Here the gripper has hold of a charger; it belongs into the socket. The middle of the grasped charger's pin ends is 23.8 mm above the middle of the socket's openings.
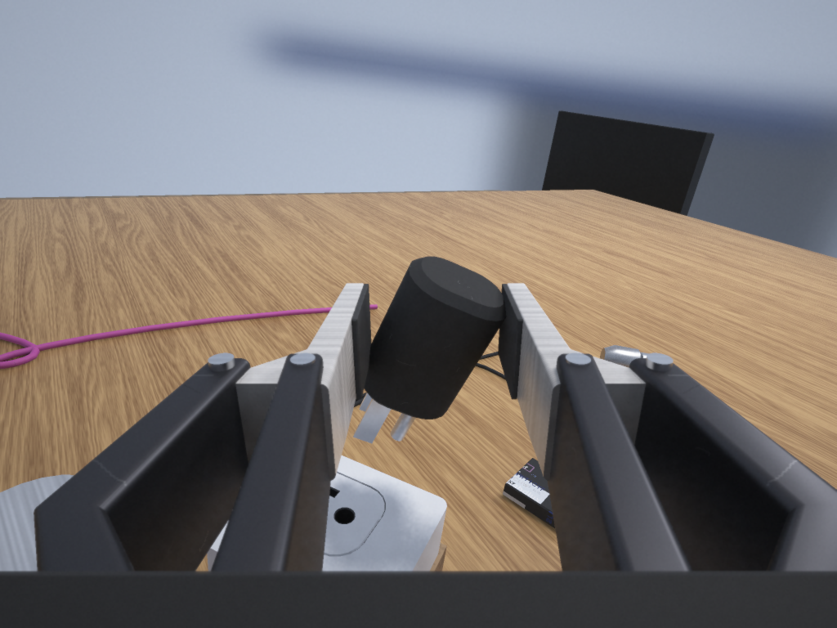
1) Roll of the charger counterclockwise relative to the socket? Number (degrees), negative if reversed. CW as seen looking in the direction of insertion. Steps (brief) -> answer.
Across its tip, its midline runs from [356, 422] to [402, 438]
Matched to the socket, that would run from [359, 415] to [400, 445]
So it's rolled about 24° counterclockwise
Answer: 24
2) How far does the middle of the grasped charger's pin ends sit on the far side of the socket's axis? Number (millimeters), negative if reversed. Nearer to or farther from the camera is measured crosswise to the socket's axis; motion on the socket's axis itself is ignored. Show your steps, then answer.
Tip at [379, 430], socket at [329, 508]
Gap along the axis ≈ 23.8 mm
Pushed straight in, it lands at [374, 485]
Its miss has a component of 24.0 px farther from the camera
Scale that way ≈ 2.28 px/mm
Offset = 24.0 / 2.28 = 10.5 mm
Answer: 10.5
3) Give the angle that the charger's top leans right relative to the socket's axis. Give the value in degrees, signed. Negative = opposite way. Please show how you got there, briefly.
Tip at [379, 430]
50 mm back along its center line: [446, 310]
If it were straight, that would be at [394, 289]
The difference has a component of 51.8 px right
At about 3.52 px/mm, that's 51.8 / 3.52 = 14.7 mm
Its top leans asin(14.7 / 50) = 17° that way, so its tip points left
Answer: 17
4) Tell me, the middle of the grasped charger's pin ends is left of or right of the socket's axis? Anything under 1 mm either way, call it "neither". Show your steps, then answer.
Tip at [379, 430], socket at [329, 508]
Gap along the axis ≈ 23.8 mm
Pushed straight in, it lands at [374, 485]
Its miss has a component of 43.1 px right
Scale that way ≈ 3.02 px/mm
Offset = 43.1 / 3.02 = 14.3 mm
Answer: right
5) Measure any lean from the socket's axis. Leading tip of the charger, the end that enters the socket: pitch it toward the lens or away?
Toward the lens
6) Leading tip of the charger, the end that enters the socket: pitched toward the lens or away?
Away
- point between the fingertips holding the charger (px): [435, 319]
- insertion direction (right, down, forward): [-0.12, 0.91, 0.40]
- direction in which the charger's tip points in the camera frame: [-0.42, 0.78, 0.46]
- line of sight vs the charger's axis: 48°
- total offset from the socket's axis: 17.8 mm
